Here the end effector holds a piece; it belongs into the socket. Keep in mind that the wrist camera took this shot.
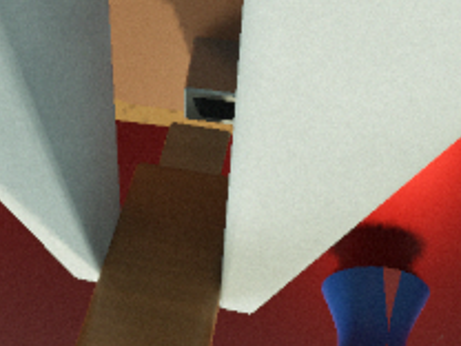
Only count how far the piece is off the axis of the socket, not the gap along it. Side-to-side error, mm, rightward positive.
-3 mm
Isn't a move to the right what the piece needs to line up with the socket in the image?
Yes
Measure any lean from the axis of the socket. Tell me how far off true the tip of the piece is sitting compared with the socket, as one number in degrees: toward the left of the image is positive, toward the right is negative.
-4°
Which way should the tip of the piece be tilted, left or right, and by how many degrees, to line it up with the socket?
Left, 4 degrees
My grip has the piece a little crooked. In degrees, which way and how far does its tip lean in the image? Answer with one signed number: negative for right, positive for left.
-4°
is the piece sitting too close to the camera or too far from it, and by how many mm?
too far from the camera, 4 mm
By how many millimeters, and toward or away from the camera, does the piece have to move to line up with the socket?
4 mm toward the camera.
